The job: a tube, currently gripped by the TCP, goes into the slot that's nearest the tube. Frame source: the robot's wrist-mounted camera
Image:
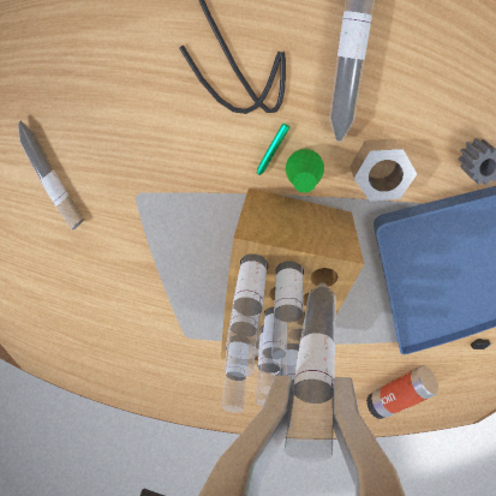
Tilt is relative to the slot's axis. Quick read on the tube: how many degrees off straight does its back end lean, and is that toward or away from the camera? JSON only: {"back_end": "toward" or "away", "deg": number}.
{"back_end": "toward", "deg": 16.5}
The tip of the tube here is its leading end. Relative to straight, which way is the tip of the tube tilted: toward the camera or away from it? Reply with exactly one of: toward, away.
away
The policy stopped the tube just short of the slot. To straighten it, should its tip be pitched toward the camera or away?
Its tip should be pitched toward the camera.
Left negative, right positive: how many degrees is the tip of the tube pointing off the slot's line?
5.1°
